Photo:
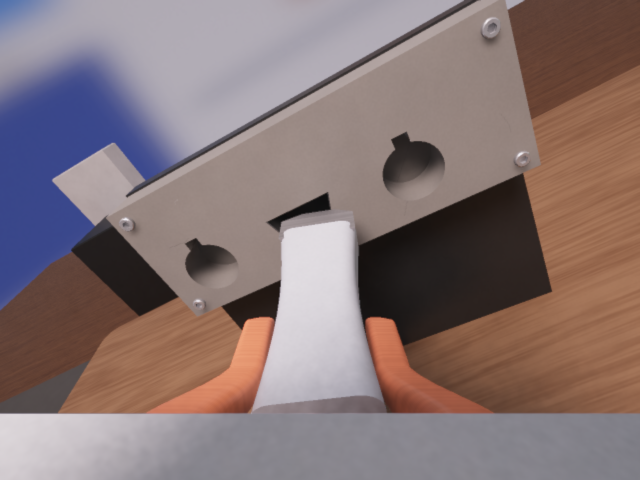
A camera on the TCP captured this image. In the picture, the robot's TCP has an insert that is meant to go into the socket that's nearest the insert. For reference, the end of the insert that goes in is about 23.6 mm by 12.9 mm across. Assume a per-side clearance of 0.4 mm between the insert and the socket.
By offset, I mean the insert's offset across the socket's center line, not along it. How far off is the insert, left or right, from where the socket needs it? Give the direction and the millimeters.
5.2 mm right
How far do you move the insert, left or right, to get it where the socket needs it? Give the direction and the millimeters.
5.2 mm left
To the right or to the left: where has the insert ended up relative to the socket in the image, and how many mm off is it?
To the right, 5.2 mm
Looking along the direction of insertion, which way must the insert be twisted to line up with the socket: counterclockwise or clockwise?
counterclockwise
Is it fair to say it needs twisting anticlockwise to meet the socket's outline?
Yes
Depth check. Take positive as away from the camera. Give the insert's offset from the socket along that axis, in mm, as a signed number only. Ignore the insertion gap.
-2.5
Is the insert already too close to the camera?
Yes
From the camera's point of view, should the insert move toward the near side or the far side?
Toward the far side.
